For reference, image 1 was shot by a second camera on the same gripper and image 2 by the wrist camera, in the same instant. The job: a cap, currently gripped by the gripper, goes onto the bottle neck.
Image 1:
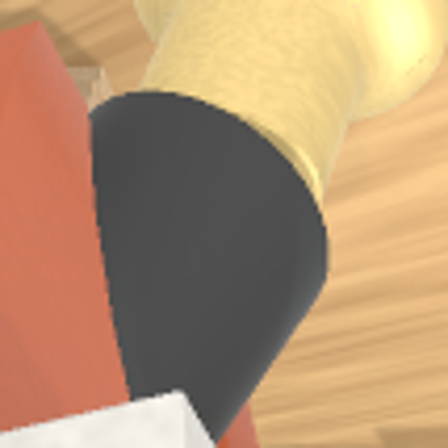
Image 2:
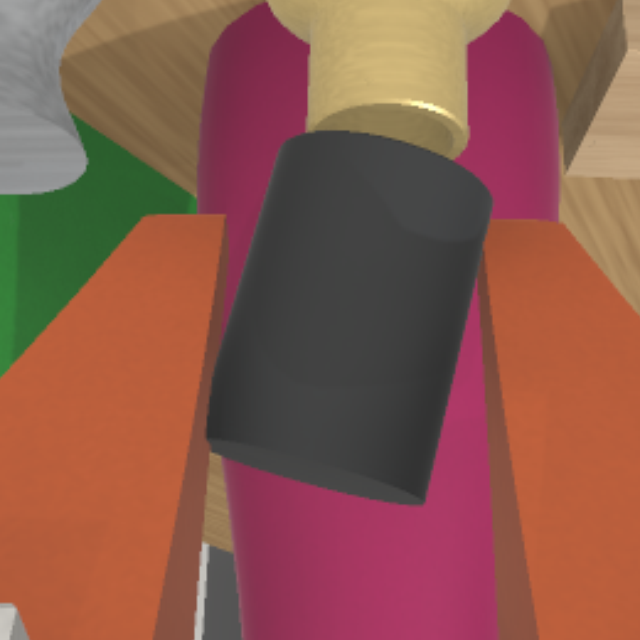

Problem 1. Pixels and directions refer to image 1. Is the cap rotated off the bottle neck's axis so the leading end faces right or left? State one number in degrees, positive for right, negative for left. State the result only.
12

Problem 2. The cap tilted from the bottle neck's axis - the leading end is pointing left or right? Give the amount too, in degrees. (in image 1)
12° right

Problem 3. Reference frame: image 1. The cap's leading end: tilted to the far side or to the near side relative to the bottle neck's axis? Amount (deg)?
8° to the far side

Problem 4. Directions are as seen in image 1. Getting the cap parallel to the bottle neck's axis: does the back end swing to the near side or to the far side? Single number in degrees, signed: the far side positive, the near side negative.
8

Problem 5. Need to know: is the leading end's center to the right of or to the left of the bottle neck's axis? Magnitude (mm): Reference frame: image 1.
0 mm

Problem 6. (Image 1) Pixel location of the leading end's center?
[196, 212]

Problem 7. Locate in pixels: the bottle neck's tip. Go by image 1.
[216, 175]

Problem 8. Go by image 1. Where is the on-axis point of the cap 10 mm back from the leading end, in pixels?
[117, 309]

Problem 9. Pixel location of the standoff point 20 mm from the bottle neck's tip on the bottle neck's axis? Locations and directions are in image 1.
[111, 434]

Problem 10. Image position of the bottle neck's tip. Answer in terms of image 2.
[387, 142]

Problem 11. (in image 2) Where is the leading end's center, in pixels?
[385, 177]

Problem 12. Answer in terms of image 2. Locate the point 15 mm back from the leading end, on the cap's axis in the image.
[340, 348]

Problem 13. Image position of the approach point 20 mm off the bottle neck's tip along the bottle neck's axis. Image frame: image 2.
[385, 369]

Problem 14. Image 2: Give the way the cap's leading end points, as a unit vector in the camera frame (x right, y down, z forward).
[0.26, -0.91, 0.32]

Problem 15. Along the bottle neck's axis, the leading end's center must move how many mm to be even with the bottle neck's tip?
3 mm

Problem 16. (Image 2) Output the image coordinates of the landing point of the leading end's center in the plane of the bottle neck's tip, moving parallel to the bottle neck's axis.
[385, 143]

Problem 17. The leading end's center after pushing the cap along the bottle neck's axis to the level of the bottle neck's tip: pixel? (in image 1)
[211, 174]

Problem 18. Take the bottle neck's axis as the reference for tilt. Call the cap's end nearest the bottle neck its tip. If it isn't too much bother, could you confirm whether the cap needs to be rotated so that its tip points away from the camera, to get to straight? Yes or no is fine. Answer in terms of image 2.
Yes

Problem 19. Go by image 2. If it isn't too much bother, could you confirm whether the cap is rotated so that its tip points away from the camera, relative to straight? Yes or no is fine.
No
